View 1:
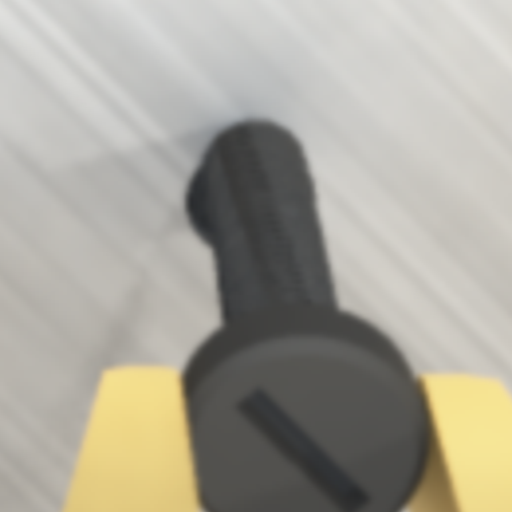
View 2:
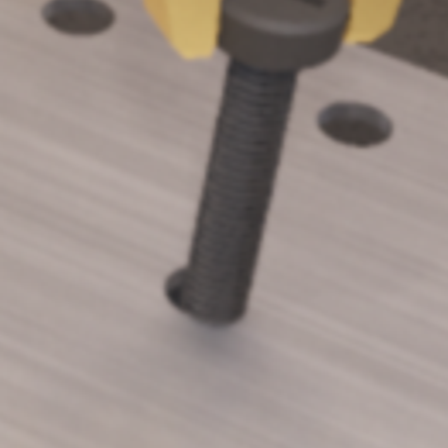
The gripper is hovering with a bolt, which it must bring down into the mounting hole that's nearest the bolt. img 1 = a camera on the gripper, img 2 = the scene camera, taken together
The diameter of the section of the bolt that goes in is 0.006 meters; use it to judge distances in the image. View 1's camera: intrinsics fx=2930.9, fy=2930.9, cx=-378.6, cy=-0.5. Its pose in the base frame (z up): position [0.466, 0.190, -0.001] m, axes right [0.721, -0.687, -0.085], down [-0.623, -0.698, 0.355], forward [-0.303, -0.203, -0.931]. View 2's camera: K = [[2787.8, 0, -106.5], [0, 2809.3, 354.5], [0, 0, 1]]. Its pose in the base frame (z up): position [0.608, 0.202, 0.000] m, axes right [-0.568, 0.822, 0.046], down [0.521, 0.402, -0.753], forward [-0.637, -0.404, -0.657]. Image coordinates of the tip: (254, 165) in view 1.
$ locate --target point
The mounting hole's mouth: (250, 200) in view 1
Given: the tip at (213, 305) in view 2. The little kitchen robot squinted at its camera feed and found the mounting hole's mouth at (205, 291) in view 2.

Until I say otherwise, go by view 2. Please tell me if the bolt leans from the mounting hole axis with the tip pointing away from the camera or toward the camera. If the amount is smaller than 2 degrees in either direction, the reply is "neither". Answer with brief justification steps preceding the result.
Tip at (213, 305)
30 mm back along its center line: (274, 15)
If it were straight, that would be at (258, 16)
The difference has a component of 3.5 px away from the camera
At about 7.02 px/mm, that's 3.5 / 7.02 = 0.5 mm
Its rear end leans asin(0.5 / 30) = 1° that way, so its tip points toward the camera
Answer: neither
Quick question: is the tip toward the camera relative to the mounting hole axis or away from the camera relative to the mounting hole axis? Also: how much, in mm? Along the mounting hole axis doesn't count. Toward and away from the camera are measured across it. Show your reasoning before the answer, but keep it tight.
View 2: tip at (213, 305), mounting hole at (205, 291)
View 1: tip at (254, 165), mounting hole at (250, 200)
Let g be the gap along the axis, d the offset away from view 2's camera, and s the offset to the right in view 2
s ≈ 0.9 mm
In view 2 it looks -1.1 mm out along the axis: 0.78 g + 0.63 d = -1.1
In view 1 it looks 0.7 mm across the axis (right is positive): -0.65 d - 0.76 s = 0.7
Solving: g = 0.3 mm, d = -2.1 mm
Answer: Toward, 2.1 mm
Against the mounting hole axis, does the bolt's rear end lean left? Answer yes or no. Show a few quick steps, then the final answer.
Tip at (213, 305)
30 mm back along its center line: (274, 15)
If it were straight, that would be at (258, 16)
The difference has a component of 16.1 px right
At about 12.61 px/mm, that's 16.1 / 12.61 = 1.3 mm
Its rear end leans asin(1.3 / 30) = 2° that way, so its tip points left
Answer: No
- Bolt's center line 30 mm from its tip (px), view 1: (298, 424)
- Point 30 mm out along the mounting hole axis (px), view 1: (323, 467)
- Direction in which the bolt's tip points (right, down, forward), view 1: [0.13, -0.35, 0.93]
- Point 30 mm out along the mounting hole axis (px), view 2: (249, 2)
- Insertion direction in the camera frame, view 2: [-0.05, 0.75, 0.66]
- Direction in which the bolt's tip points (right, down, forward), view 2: [-0.09, 0.76, 0.65]
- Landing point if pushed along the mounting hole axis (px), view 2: (212, 308)
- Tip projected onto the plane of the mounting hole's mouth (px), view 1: (253, 163)
